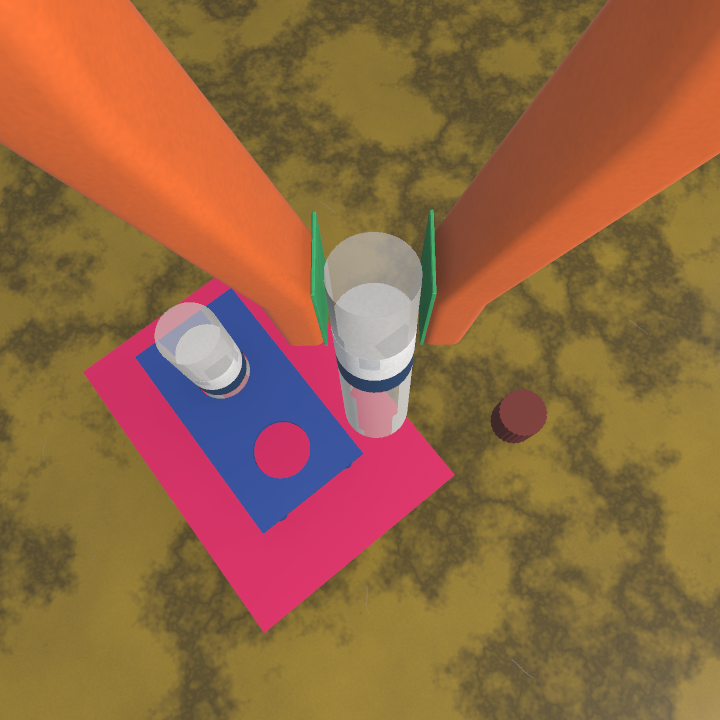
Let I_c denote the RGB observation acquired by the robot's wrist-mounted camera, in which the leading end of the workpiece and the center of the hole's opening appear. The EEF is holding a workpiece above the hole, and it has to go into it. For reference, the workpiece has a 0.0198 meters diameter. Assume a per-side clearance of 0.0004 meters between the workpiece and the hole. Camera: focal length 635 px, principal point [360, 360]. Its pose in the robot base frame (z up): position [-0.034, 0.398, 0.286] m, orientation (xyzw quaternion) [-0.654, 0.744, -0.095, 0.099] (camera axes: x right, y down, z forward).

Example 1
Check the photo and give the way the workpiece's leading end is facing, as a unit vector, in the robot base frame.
[-0.13, 0.01, -0.99]

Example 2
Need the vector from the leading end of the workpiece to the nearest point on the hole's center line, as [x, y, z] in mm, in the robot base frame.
[-4.8, 34.8, 0.0]

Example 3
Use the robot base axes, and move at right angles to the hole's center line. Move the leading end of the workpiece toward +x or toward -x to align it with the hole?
-x

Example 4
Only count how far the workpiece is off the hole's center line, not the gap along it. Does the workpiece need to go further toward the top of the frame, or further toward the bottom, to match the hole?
Further toward the bottom

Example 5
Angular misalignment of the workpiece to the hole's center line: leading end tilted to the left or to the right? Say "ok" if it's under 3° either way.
ok

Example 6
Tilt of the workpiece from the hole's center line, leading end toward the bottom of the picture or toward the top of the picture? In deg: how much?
down, 8°

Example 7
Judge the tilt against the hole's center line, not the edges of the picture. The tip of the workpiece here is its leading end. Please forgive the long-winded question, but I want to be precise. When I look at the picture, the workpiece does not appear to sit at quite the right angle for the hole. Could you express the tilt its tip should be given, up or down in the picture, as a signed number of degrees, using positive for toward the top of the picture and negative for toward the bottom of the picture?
+8°

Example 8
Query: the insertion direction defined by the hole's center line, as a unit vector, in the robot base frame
[0.00, 0.00, -1.00]
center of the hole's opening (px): [281, 449]
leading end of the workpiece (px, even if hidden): [376, 408]
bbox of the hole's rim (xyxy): [252, 420, 310, 478]
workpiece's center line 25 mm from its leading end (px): [375, 380]
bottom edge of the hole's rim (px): [280, 478]
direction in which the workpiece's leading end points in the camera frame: [0.03, 0.40, 0.92]

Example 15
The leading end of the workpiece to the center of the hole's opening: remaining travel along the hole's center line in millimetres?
Unclear from nearly end-on: roughly 16 to 40 mm. A look from the side would settle it.
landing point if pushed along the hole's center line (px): [376, 423]
